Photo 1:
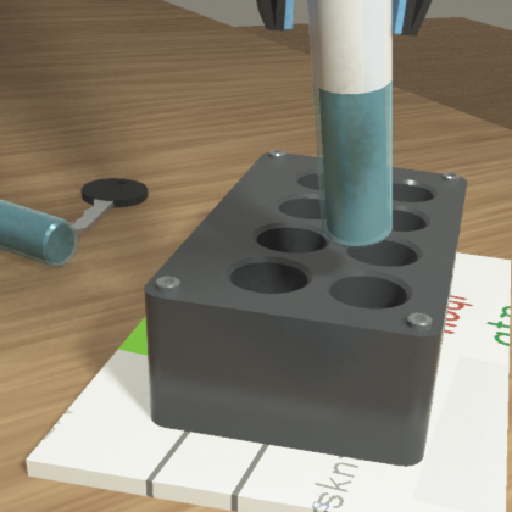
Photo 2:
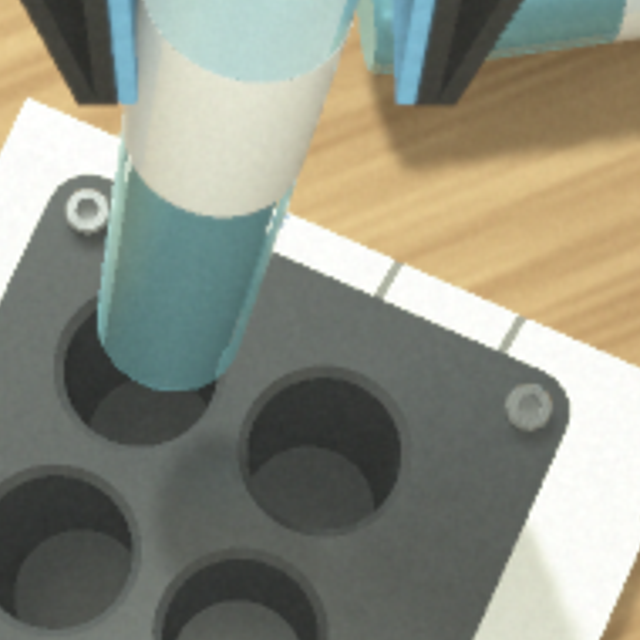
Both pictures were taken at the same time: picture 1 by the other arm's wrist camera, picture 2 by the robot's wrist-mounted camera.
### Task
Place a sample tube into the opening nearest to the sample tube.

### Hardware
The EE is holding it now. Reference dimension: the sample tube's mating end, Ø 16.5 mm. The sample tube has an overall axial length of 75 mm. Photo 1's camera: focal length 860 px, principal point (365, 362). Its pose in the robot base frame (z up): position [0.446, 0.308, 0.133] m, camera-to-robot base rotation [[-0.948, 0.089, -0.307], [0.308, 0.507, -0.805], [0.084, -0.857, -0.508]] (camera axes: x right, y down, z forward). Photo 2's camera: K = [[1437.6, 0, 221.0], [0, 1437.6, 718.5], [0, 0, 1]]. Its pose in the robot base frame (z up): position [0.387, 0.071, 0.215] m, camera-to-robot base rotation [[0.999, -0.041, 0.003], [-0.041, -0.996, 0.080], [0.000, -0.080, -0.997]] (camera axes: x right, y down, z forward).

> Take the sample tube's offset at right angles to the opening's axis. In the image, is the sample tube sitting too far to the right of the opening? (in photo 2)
Yes

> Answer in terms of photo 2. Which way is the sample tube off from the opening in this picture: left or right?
right

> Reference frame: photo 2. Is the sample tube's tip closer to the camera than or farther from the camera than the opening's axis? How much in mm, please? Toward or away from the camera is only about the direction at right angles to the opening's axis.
Closer, 0.9 mm

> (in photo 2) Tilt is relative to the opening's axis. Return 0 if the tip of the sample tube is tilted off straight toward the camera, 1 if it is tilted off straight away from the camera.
0

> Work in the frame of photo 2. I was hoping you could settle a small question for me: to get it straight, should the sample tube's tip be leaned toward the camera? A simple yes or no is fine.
No

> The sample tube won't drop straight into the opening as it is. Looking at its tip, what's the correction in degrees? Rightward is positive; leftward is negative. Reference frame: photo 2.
+9°

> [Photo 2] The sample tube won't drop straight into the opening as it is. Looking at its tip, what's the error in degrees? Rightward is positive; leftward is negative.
-9°
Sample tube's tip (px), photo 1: (357, 230)
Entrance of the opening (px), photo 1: (368, 288)
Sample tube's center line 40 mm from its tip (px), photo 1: (351, 62)
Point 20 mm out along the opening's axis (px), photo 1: (376, 211)
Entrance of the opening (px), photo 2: (140, 368)
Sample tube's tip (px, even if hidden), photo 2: (169, 327)
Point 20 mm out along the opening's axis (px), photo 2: (129, 309)
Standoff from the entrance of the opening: 15.2 mm
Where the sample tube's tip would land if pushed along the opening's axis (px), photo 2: (173, 370)
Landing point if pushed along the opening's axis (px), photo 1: (352, 288)

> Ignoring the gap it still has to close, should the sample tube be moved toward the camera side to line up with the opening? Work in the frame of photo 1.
No

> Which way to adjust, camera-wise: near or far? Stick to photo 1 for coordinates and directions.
Far.

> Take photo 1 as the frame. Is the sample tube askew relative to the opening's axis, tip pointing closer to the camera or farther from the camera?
Farther

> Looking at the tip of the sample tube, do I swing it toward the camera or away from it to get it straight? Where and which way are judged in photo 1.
Toward

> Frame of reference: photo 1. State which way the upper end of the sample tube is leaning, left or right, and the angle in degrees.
Left, 6 degrees
